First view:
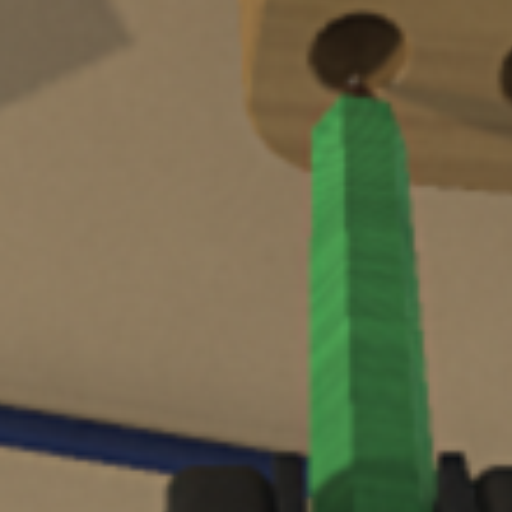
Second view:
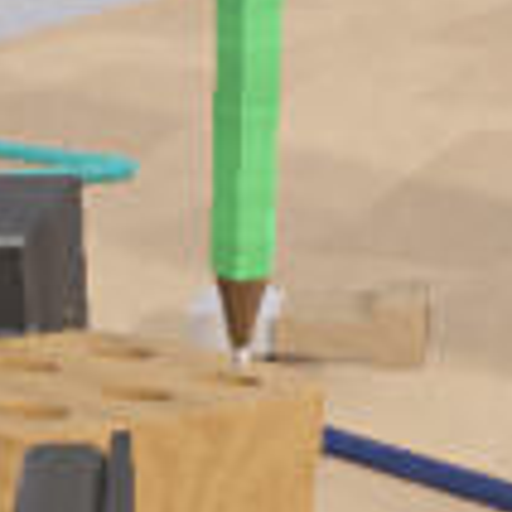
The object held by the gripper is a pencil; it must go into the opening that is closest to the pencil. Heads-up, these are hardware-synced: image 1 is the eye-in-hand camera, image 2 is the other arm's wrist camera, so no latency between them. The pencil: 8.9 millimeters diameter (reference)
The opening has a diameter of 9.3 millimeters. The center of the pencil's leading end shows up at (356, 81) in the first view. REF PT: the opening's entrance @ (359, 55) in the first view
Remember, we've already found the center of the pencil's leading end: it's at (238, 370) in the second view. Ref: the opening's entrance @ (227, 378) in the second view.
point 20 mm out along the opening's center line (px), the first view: (374, 180)
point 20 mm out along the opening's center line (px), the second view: (242, 226)
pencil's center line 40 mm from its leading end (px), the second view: (247, 73)
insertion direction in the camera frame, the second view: [-0.09, 0.97, 0.24]
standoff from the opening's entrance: 1 mm
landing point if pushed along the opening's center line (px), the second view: (238, 376)
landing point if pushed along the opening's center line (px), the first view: (355, 76)

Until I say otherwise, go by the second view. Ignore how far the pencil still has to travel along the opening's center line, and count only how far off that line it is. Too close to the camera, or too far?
Too far.

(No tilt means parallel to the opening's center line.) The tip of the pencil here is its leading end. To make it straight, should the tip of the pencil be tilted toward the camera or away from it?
The tip should be tilted 14° toward the camera.

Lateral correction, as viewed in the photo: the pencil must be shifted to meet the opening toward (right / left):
Left

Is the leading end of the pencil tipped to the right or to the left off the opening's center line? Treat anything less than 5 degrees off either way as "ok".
ok

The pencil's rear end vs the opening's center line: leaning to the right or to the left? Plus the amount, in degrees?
left, 4 degrees
